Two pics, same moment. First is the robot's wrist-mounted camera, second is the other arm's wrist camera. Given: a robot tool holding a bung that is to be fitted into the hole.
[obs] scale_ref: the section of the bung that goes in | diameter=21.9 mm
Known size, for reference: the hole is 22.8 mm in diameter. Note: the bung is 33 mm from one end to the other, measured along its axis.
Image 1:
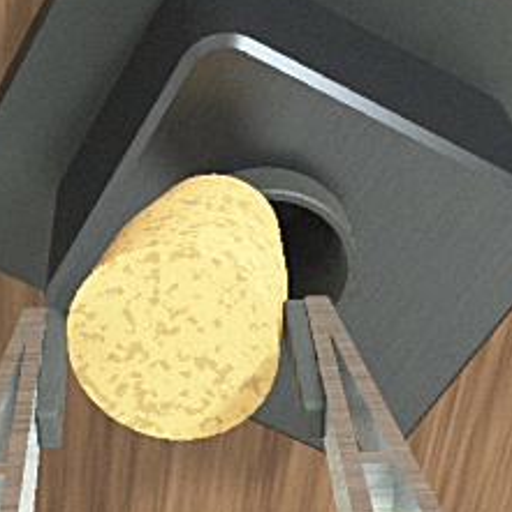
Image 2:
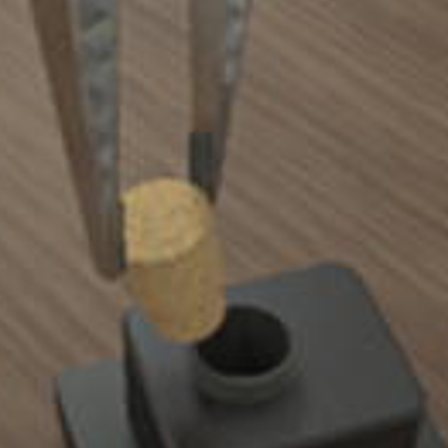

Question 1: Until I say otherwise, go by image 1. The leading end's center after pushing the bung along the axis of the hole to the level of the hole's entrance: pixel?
(212, 207)
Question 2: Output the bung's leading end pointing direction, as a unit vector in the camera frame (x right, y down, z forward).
[0.23, -0.41, 0.88]
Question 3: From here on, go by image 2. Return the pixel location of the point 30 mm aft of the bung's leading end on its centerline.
(158, 228)
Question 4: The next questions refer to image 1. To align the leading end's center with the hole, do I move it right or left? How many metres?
right, 0.0059 m
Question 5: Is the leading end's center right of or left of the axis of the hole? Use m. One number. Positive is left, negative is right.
0.0059
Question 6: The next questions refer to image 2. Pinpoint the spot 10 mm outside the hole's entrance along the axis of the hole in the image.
(243, 312)
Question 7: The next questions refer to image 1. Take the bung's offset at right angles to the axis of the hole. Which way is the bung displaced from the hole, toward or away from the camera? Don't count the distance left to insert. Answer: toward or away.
toward
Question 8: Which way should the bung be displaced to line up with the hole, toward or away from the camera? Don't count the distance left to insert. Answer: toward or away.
away
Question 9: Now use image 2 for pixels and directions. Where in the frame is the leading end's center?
(188, 313)
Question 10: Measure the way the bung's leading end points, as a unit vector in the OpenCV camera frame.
[0.18, 0.70, 0.69]
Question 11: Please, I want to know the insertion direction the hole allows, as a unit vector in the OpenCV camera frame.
[-0.03, 0.76, 0.65]
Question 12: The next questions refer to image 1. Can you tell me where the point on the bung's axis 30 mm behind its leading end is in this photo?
(175, 335)
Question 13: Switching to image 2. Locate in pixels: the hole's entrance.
(242, 341)
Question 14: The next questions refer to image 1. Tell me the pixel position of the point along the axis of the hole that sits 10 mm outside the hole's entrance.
(271, 310)
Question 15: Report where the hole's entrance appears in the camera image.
(265, 273)
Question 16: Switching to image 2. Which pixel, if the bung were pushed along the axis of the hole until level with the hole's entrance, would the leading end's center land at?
(187, 335)
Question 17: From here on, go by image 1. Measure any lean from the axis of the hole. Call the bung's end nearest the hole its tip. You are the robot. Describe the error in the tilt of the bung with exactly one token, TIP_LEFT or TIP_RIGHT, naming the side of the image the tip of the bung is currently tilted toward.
TIP_RIGHT
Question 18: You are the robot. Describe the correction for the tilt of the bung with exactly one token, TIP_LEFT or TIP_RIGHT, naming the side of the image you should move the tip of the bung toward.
TIP_LEFT
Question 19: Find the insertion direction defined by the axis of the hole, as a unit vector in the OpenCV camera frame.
[0.04, -0.51, 0.86]
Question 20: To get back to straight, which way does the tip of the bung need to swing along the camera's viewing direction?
Toward the camera
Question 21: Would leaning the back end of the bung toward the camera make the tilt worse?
Yes
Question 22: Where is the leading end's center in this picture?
(214, 234)
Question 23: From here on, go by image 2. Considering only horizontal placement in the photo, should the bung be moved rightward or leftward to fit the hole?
It should be moved rightward.
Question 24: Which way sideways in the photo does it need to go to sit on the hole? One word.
right
